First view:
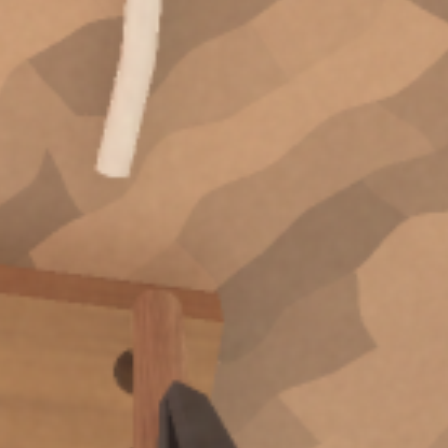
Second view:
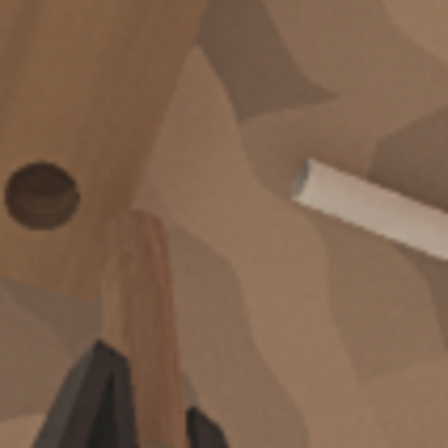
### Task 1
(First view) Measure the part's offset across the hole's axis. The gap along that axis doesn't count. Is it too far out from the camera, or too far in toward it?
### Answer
Too far in toward the camera, 11 mm.
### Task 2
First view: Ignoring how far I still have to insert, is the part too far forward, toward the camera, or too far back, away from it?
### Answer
It's too far forward.
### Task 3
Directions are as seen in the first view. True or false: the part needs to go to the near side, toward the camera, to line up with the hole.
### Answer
False
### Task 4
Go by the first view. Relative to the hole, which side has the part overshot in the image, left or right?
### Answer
Right
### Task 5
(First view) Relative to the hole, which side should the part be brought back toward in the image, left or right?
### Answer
Left
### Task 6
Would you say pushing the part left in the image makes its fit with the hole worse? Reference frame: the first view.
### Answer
No
